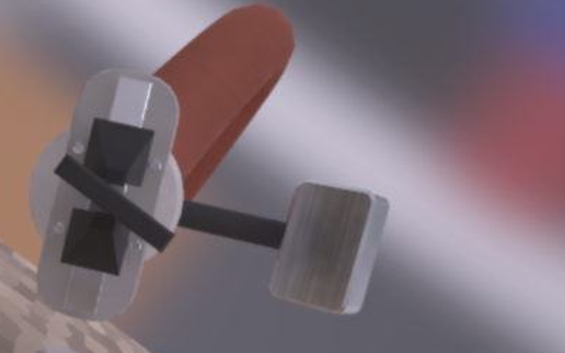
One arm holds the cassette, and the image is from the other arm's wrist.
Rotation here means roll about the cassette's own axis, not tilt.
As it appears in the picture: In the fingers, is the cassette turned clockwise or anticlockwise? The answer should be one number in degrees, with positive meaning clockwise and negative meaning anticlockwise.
24
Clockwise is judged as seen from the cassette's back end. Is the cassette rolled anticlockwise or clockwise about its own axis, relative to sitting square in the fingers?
Anticlockwise
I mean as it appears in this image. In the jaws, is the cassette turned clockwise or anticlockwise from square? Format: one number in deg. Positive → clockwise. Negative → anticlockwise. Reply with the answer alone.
24
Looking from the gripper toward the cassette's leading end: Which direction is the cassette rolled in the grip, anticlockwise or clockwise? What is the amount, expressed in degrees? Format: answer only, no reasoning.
24° anticlockwise
